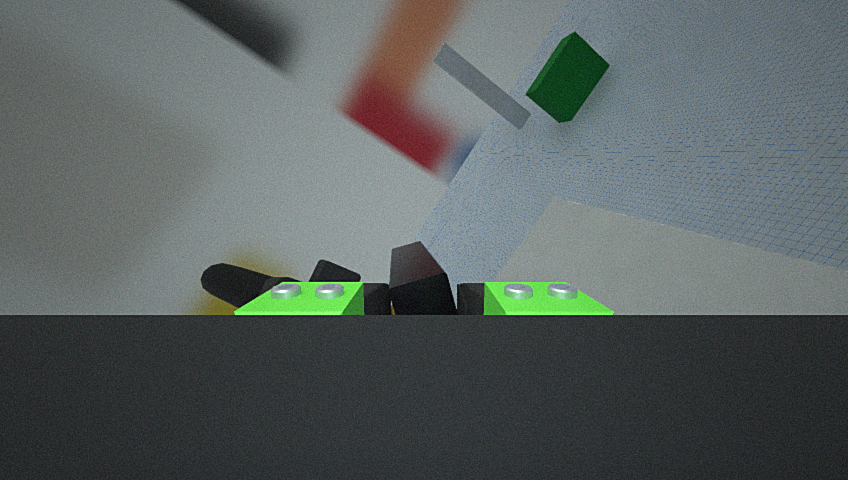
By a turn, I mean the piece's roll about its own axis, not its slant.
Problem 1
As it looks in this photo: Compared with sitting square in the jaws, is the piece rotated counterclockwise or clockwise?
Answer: counterclockwise
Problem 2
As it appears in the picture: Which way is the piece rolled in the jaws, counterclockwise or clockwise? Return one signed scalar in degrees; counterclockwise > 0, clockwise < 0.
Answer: +15
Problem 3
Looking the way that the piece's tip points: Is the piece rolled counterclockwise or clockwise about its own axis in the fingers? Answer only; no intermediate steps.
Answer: counterclockwise
